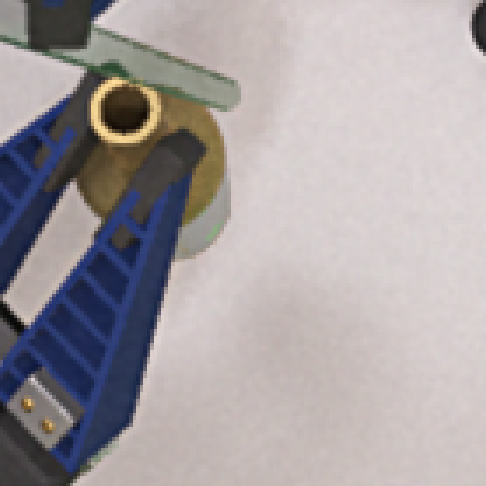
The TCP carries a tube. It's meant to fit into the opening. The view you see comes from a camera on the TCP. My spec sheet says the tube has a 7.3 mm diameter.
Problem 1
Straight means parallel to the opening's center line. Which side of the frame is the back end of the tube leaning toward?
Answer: Left

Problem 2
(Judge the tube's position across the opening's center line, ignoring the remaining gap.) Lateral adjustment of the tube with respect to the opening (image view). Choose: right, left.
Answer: Left

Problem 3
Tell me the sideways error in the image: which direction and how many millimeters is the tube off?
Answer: Right, 21.7 mm
